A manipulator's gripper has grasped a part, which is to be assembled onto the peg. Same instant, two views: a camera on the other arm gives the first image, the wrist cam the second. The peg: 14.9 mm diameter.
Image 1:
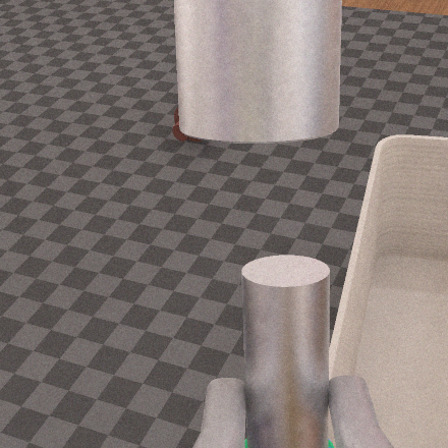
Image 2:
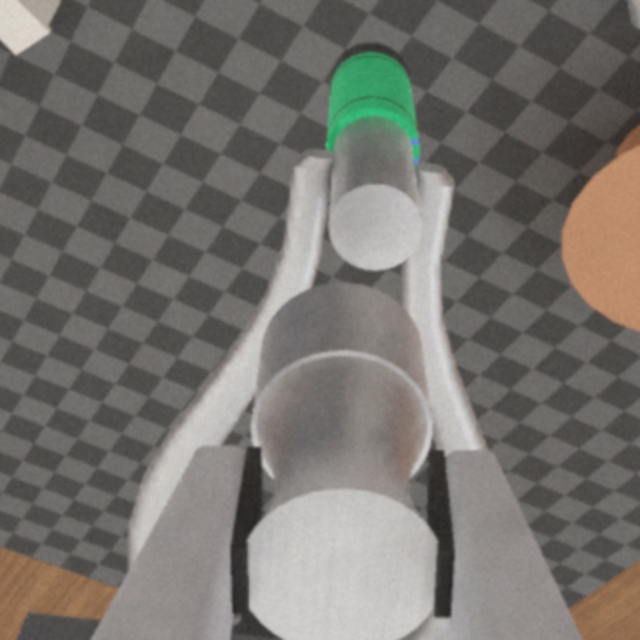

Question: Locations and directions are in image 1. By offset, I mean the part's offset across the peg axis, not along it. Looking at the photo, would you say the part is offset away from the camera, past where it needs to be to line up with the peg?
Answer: No
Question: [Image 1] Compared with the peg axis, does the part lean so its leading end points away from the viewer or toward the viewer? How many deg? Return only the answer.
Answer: 0°
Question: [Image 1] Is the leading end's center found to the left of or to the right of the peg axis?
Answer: left
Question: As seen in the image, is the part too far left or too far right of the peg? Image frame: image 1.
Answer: Too far left
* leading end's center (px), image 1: (258, 128)
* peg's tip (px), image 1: (285, 270)
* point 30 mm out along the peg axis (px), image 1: (283, 91)
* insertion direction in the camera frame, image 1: [0.03, 0.94, 0.33]
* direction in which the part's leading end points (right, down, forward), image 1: [0.02, 0.94, 0.33]
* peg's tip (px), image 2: (375, 227)
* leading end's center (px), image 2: (341, 354)
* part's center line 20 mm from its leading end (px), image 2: (341, 431)
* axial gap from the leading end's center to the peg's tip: 26 mm
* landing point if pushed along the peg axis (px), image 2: (343, 276)
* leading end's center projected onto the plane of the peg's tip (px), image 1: (262, 291)
